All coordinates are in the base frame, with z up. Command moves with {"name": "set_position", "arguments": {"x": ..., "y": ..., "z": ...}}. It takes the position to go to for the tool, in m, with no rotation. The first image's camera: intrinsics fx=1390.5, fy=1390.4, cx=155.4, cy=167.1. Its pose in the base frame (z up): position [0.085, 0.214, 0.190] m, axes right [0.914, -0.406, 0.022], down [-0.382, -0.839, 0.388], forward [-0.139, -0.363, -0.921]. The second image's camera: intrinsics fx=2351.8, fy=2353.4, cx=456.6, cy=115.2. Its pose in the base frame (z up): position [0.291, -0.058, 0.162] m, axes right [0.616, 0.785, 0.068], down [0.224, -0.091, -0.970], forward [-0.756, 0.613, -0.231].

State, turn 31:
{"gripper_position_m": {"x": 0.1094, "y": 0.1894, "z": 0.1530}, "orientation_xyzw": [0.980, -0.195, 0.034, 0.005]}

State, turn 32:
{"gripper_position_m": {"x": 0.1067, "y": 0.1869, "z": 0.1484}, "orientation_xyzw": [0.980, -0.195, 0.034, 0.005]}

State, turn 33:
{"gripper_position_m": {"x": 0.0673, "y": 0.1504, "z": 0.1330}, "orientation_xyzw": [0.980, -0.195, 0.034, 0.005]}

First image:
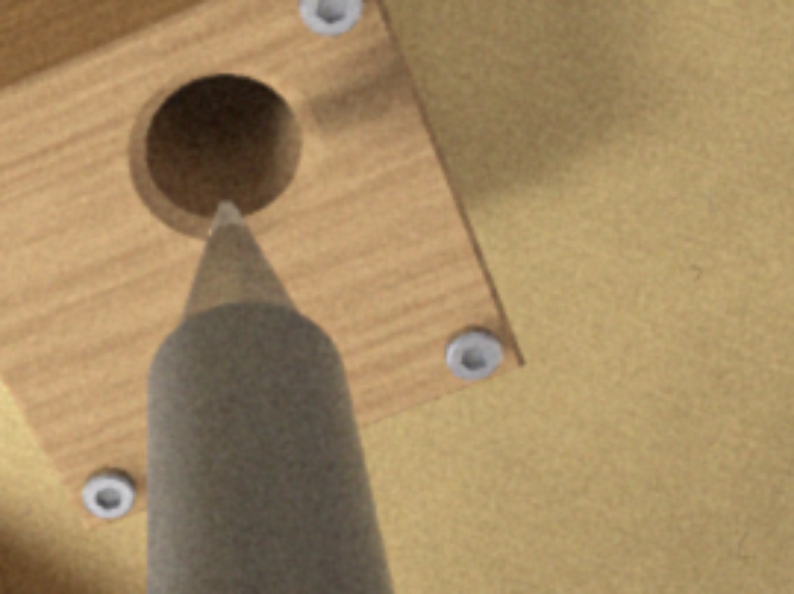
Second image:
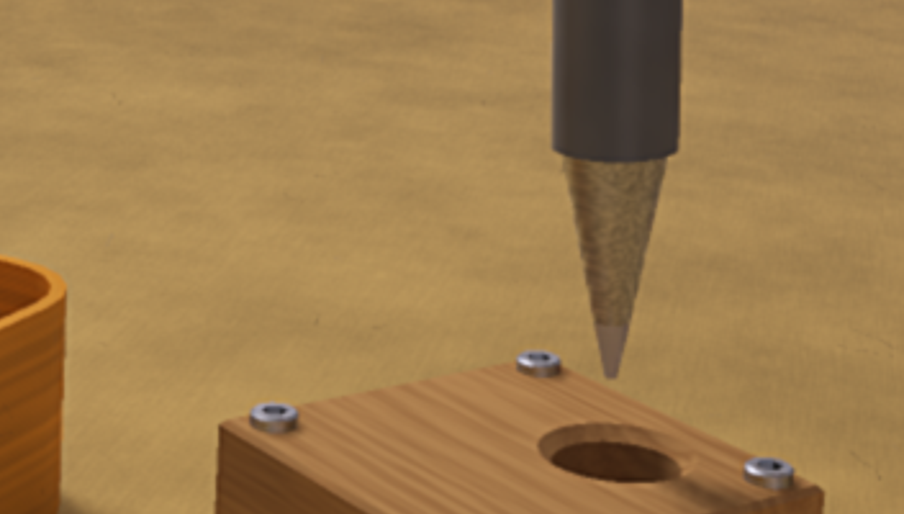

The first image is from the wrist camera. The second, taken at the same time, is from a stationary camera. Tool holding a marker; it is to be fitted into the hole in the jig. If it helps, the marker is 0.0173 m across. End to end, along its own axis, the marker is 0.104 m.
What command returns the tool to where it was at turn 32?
{"name": "set_position", "arguments": {"x": 0.1067, "y": 0.1869, "z": 0.1484}}

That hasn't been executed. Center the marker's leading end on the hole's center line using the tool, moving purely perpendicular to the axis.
{"name": "set_position", "arguments": {"x": 0.0685, "y": 0.1518, "z": 0.1330}}

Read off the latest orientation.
[0.980, -0.195, 0.034, 0.005]
